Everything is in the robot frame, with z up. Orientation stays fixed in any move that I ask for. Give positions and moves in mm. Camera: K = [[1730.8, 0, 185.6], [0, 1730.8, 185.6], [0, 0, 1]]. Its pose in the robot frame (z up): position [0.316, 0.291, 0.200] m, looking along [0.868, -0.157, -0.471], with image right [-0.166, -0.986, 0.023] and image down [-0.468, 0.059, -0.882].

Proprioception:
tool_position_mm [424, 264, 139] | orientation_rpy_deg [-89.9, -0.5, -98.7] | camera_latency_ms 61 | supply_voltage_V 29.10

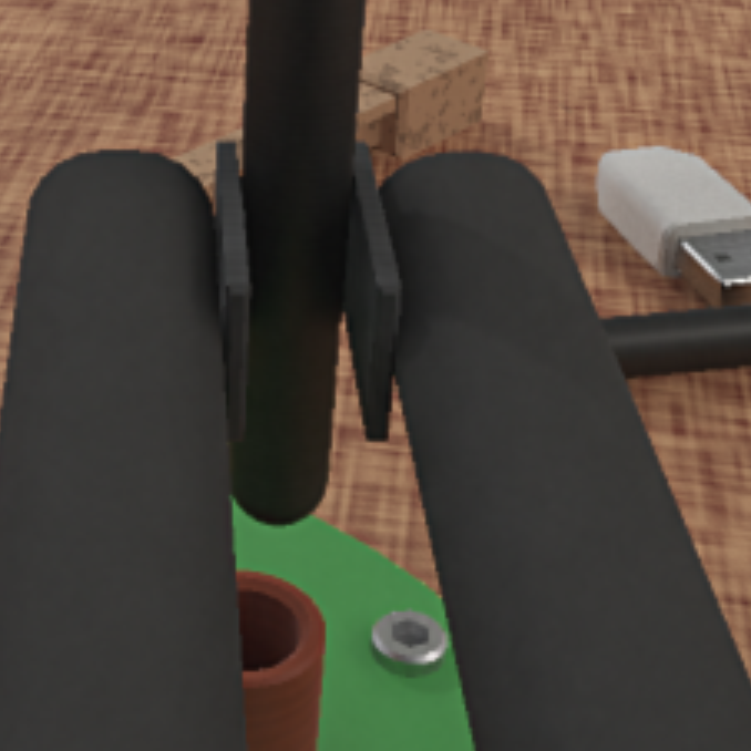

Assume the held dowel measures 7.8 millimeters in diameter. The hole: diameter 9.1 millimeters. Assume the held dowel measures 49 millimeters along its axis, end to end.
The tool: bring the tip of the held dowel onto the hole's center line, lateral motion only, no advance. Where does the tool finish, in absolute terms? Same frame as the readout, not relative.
[420, 267, 139]
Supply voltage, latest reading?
29.10 V
